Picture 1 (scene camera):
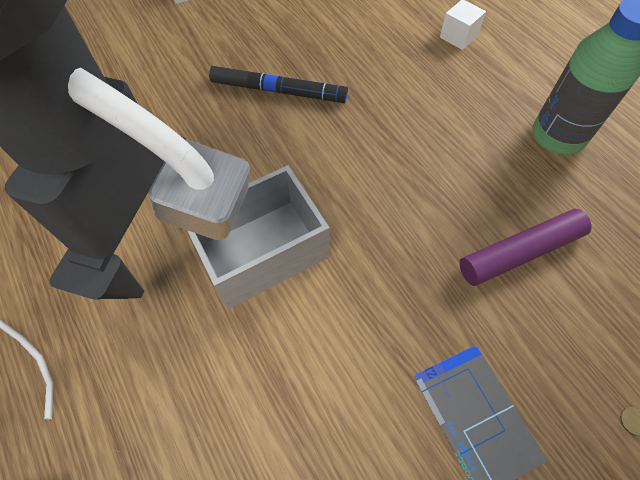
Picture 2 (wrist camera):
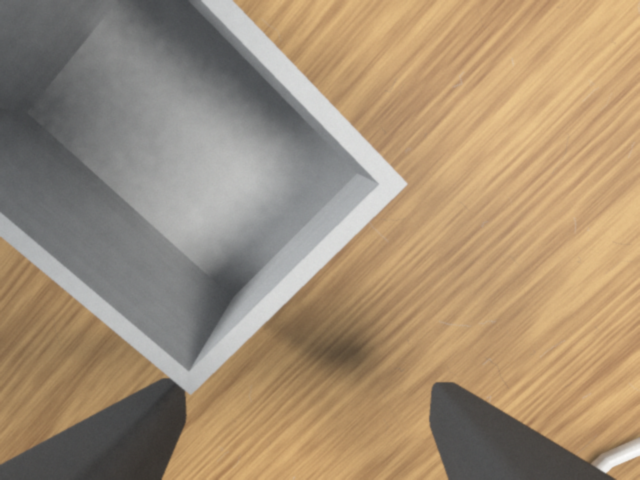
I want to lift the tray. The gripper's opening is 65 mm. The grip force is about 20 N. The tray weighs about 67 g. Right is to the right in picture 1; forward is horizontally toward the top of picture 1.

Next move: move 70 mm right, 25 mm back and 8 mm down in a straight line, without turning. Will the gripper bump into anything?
Yes.
